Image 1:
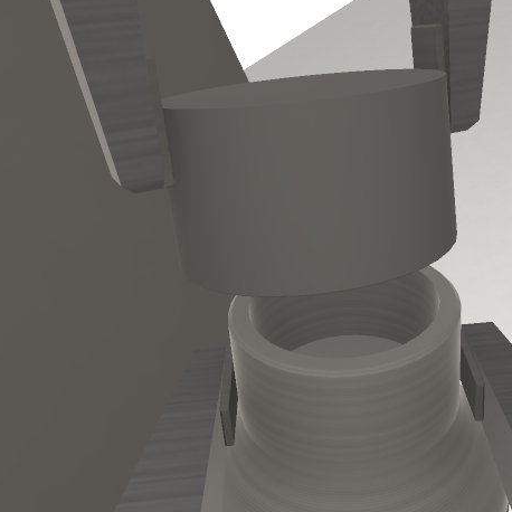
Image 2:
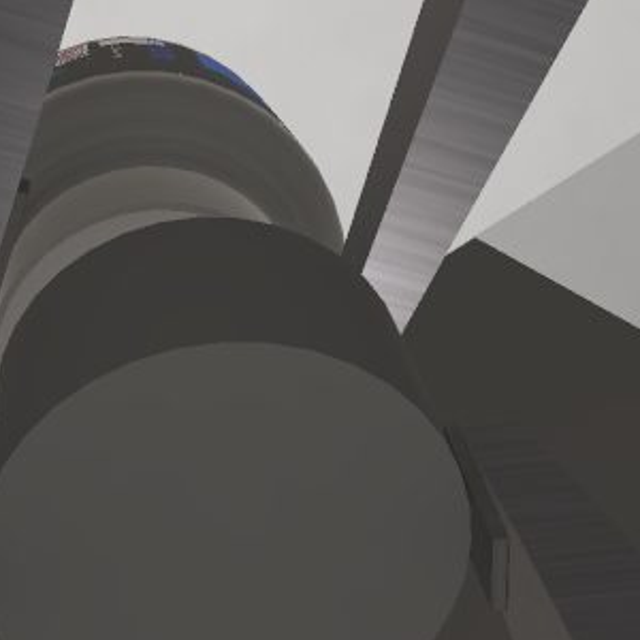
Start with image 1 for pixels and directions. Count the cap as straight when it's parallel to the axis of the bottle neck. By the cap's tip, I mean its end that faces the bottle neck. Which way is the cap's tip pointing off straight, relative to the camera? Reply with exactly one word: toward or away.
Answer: toward
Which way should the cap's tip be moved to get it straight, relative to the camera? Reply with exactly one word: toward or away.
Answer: away
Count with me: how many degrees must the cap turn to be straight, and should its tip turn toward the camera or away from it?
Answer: 10 degrees, away from the camera.
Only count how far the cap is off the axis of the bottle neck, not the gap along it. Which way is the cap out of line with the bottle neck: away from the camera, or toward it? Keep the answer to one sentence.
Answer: It is out of line toward the camera.
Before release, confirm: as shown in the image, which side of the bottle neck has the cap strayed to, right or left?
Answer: Left
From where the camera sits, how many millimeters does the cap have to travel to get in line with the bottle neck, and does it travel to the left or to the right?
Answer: 3.6 mm, to the right
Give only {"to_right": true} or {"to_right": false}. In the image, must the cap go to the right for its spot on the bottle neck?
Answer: {"to_right": true}
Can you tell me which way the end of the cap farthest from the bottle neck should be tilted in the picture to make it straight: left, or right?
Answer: Right
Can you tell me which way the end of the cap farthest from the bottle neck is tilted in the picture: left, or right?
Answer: Left
